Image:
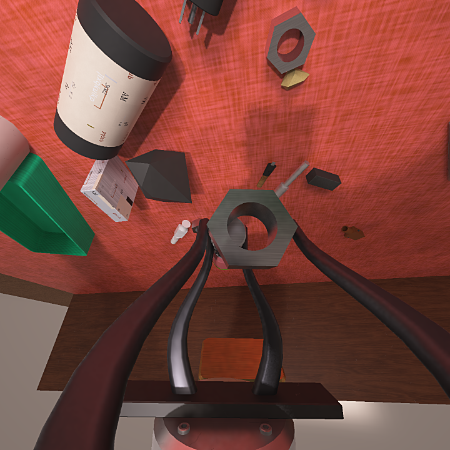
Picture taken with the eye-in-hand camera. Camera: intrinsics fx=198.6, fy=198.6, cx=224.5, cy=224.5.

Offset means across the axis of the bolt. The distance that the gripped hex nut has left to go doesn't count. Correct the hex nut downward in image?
No

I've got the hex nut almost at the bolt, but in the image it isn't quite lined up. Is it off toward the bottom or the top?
bottom

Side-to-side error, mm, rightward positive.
8.7 mm

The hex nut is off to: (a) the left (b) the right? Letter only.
b

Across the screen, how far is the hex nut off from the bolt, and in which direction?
8.7 mm to the right
